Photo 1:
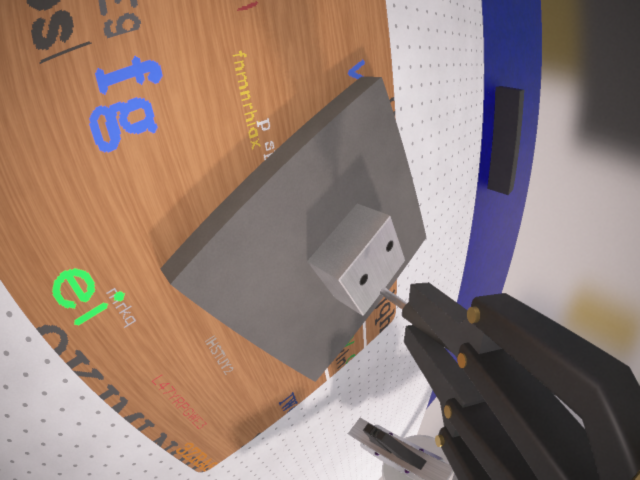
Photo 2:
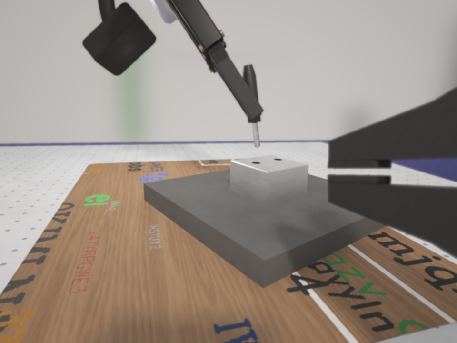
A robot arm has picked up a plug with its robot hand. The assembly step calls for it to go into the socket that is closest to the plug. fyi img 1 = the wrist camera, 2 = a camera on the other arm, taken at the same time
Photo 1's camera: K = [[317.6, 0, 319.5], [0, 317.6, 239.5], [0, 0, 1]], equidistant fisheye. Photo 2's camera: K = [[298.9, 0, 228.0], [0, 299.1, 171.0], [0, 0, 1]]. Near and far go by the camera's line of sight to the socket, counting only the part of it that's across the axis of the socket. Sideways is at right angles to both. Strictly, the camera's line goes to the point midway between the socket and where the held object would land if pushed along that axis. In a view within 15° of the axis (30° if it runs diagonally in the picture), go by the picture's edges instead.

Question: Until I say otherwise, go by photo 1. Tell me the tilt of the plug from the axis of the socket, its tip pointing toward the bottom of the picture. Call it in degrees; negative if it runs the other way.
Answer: -5

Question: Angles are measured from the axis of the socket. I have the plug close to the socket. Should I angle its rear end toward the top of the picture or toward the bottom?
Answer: Top

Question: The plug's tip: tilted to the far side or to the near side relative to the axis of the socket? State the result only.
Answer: far side

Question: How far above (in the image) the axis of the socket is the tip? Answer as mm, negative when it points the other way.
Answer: -0.4

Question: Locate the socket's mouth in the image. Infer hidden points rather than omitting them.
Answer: (363, 279)

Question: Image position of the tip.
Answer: (382, 290)

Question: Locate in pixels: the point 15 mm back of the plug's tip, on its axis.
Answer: (404, 305)

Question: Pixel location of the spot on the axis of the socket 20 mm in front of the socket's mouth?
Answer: (395, 297)

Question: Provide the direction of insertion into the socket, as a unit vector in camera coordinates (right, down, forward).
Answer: [-0.67, -0.34, 0.66]

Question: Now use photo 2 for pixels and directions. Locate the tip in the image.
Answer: (257, 147)

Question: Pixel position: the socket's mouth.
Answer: (256, 162)

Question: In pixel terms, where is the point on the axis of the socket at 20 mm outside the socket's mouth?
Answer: (257, 135)

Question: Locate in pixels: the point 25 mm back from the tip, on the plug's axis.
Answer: (253, 112)

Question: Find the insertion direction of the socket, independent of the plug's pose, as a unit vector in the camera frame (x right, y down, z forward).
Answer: [-0.03, 0.97, 0.25]

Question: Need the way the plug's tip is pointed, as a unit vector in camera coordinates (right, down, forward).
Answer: [0.14, 0.96, 0.24]

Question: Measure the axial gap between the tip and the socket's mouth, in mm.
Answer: 11.7

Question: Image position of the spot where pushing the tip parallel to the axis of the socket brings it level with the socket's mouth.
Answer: (256, 163)

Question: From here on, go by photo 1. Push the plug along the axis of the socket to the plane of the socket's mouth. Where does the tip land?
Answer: (363, 280)

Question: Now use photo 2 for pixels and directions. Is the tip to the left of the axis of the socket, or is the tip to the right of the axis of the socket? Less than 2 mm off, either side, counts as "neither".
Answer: neither
